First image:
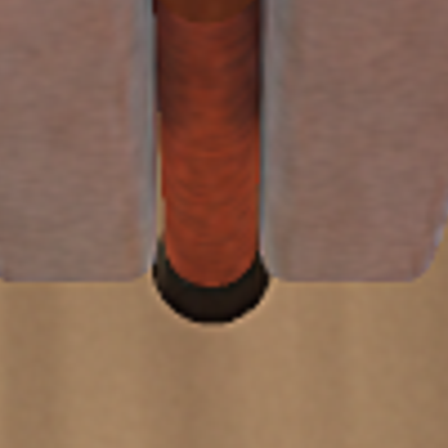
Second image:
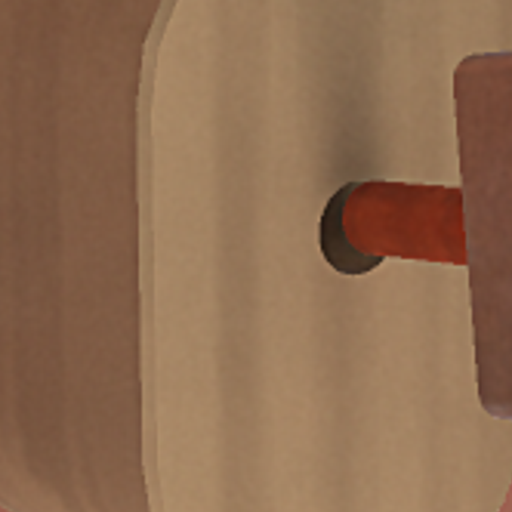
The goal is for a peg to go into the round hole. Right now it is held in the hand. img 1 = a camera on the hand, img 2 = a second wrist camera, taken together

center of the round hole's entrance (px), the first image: [212, 265]
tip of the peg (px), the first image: [211, 241]
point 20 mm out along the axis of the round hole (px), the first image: [212, 159]
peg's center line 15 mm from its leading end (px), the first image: [209, 127]
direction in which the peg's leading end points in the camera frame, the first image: [0.01, 0.20, 0.98]
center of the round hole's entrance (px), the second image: [358, 227]
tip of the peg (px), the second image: [373, 217]
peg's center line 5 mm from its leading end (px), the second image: [432, 223]
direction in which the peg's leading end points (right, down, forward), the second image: [-0.39, -0.05, 0.92]
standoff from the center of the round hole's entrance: 1.3 mm
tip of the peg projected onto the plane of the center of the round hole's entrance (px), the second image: [357, 213]
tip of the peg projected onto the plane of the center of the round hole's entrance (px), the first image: [211, 248]
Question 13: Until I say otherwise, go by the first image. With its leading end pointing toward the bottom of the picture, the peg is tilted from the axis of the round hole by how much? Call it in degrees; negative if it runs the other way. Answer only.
5.6
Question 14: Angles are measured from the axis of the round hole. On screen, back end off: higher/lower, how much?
Higher, 5.6°
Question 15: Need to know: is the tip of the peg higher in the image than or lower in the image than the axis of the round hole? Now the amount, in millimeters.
0.8 mm higher
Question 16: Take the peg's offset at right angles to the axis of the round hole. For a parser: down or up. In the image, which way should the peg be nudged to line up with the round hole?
down
